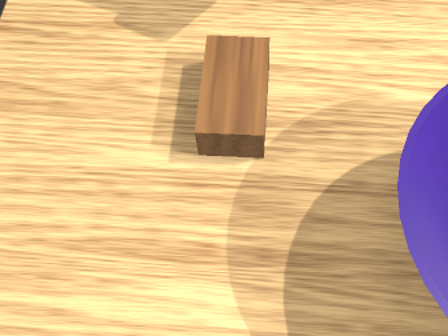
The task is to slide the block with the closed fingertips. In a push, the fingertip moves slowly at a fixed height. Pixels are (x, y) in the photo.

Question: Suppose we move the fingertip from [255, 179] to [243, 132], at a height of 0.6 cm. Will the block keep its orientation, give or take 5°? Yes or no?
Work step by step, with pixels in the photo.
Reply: In the photo, it goes mostly up.
The center of mass is at [234, 95]. Projected to the push's height, it's at [235, 101].
The push's line passes through the center of mass.
Pushing up, through the center of mass, slides it with almost no turn.
Answer: Yes
